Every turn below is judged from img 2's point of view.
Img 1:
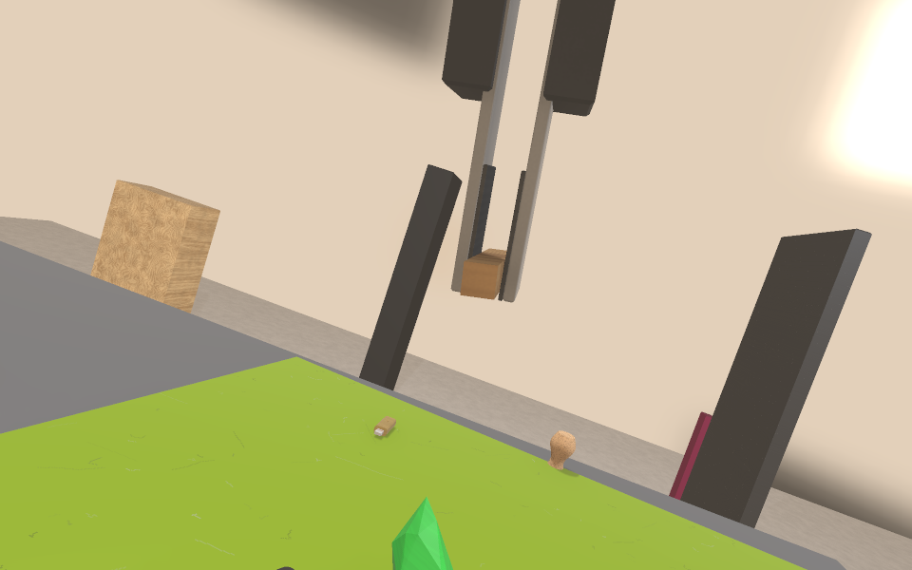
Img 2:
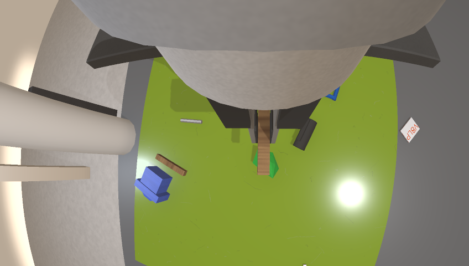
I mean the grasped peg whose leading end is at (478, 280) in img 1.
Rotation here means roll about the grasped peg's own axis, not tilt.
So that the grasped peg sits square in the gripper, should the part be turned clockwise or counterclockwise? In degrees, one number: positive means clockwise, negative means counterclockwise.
-3
